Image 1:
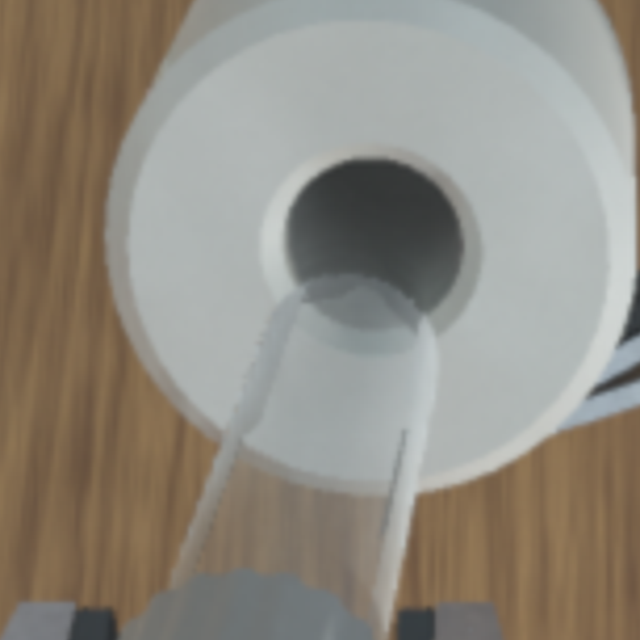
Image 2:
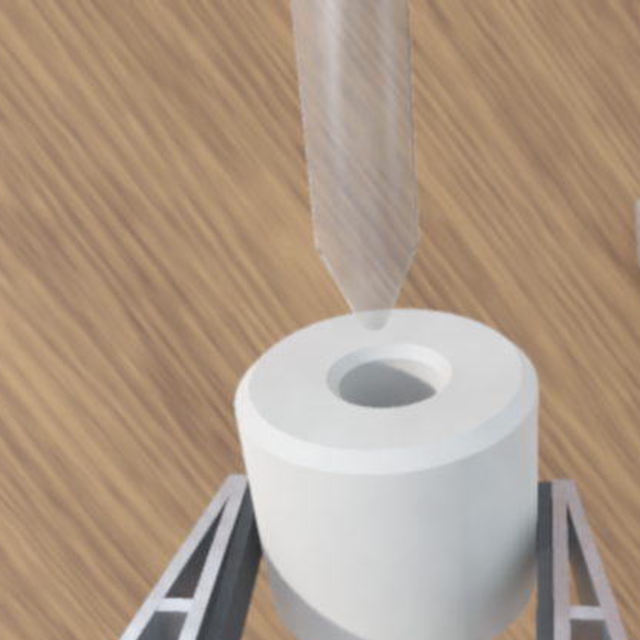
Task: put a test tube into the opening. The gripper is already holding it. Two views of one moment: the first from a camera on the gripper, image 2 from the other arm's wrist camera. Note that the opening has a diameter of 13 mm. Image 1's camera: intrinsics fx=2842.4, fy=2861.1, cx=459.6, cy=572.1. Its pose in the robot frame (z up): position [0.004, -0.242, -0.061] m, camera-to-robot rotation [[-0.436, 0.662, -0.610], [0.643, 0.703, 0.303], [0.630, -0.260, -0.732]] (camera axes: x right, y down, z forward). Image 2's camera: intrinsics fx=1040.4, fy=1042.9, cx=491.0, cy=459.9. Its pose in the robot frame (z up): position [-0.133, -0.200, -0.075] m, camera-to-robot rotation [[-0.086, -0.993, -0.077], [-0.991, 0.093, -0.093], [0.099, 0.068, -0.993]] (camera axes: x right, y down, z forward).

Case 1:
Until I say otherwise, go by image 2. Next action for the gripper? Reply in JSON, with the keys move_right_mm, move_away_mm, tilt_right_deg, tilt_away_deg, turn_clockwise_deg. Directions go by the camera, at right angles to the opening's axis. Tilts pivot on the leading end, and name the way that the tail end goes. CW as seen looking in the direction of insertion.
{"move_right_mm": 1.3, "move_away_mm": -1.2, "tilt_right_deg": -1, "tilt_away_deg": 0, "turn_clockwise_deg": 0}
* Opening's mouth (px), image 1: (371, 251)
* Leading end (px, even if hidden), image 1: (364, 307)
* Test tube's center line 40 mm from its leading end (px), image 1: (297, 541)
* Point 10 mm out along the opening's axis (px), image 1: (360, 300)
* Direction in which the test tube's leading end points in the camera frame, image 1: [0.06, -0.41, 0.91]
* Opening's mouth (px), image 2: (388, 374)
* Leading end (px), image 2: (373, 324)
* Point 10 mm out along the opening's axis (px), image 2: (382, 302)
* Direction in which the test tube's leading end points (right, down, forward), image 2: [0.00, 0.82, 0.58]
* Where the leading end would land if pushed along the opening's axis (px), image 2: (377, 370)
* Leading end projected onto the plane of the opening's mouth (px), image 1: (371, 275)
